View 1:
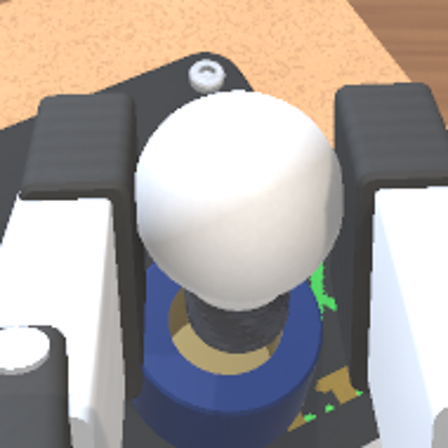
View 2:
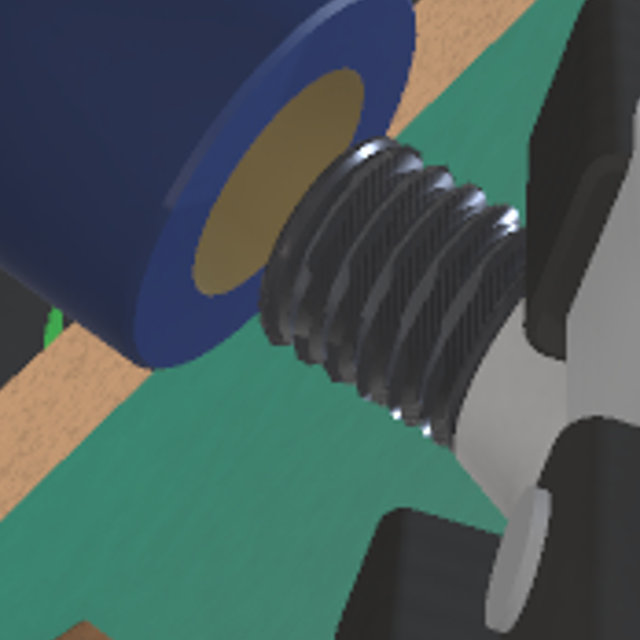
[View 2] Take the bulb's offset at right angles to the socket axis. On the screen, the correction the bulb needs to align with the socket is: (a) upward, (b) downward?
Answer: (a) upward
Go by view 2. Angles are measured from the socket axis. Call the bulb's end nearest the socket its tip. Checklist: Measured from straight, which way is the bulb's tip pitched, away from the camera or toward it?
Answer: The tip is pitched 4° away from the camera.
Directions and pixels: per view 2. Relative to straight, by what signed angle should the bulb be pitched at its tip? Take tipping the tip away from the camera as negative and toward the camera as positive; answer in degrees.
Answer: +4°
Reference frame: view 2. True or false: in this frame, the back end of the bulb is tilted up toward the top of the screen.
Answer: True
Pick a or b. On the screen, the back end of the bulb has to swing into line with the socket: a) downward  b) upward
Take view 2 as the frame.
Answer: a
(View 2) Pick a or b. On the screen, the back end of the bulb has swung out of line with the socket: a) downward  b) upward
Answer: b
